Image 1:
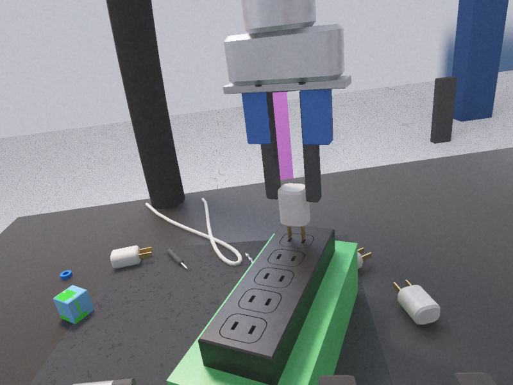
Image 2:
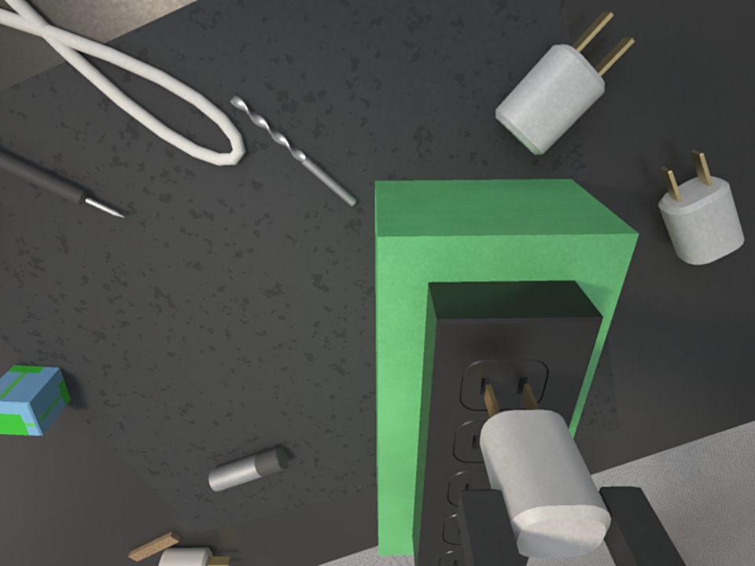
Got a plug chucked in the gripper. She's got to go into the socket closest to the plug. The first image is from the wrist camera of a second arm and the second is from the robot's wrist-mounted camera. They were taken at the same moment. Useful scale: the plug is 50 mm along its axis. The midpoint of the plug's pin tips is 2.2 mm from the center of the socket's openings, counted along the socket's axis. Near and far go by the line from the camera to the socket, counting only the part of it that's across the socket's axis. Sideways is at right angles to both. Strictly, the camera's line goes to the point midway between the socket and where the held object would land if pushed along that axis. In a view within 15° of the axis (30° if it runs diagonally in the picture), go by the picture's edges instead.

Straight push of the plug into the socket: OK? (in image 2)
Yes. It's lined up and straight, so slide it straight in.
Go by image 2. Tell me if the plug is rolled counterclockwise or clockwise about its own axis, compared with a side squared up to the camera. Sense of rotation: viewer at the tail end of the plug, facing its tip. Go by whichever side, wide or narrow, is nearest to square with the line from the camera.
clockwise
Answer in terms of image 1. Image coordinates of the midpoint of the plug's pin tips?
[296, 238]
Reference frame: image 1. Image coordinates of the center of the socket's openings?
[296, 240]
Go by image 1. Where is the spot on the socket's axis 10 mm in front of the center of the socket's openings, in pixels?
[295, 230]
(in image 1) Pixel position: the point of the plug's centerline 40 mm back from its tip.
[293, 197]
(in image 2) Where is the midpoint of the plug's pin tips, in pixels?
[506, 390]
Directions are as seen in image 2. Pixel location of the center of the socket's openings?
[503, 386]
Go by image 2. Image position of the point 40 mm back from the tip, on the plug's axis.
[546, 501]
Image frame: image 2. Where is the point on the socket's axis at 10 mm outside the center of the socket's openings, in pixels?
[511, 408]
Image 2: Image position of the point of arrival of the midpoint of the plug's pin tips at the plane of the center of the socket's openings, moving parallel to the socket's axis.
[504, 385]
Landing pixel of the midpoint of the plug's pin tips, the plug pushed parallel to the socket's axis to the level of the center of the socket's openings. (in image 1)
[297, 240]
